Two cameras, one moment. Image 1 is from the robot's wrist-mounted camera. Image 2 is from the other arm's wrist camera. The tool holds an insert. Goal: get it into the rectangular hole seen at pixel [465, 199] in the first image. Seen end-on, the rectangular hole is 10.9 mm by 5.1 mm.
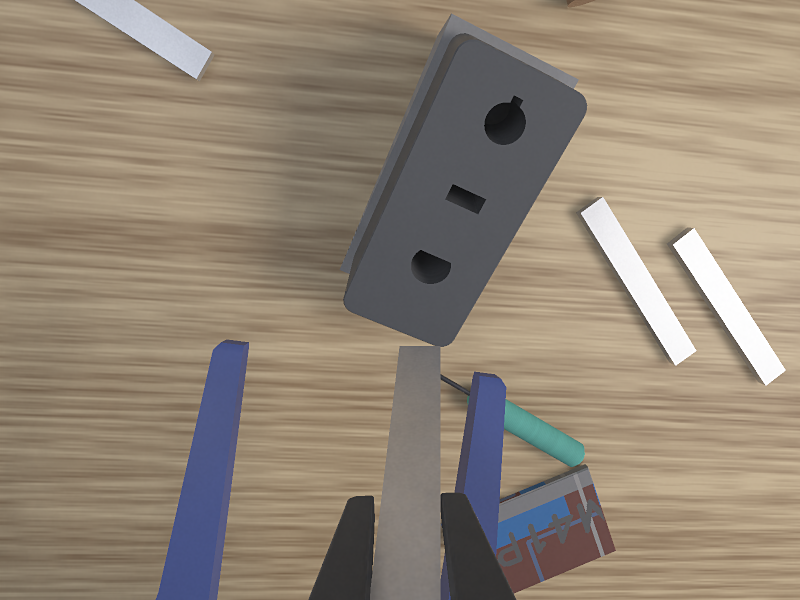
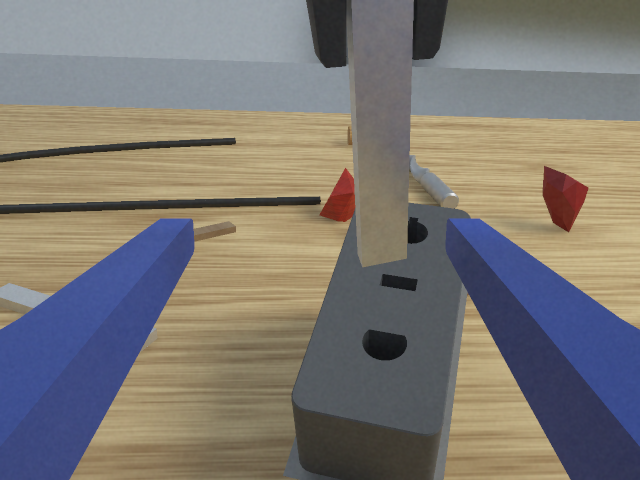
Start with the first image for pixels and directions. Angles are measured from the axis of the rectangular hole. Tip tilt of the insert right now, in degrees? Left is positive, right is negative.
-2°

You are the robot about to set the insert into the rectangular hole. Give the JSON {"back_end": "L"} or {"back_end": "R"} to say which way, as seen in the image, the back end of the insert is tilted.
{"back_end": "L"}

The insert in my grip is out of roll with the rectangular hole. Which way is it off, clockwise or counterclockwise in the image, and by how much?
Counterclockwise, by 26°.

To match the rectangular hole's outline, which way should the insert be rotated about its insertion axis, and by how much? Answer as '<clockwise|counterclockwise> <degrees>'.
clockwise 26

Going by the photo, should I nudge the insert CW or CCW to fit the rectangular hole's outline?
Nudge it 26° CW.

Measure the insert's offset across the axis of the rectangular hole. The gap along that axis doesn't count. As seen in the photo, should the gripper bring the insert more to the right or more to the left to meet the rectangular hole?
It should bring it more to the right.

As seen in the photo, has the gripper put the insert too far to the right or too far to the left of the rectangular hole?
It has put it too far to the left.

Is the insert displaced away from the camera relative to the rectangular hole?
Yes

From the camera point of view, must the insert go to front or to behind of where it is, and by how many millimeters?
To front, 25.7 mm

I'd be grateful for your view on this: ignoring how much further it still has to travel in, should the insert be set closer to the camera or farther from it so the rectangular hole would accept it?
closer
